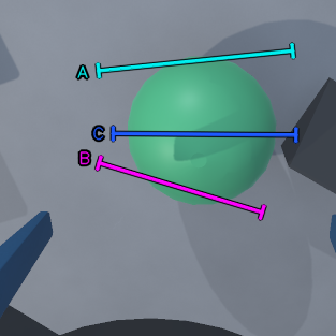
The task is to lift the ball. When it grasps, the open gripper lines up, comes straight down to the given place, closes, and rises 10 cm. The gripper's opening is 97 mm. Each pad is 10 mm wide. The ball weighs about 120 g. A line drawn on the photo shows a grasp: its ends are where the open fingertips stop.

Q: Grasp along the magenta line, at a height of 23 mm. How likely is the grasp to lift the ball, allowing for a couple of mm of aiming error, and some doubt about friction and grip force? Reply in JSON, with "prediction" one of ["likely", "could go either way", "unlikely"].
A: {"prediction": "unlikely"}
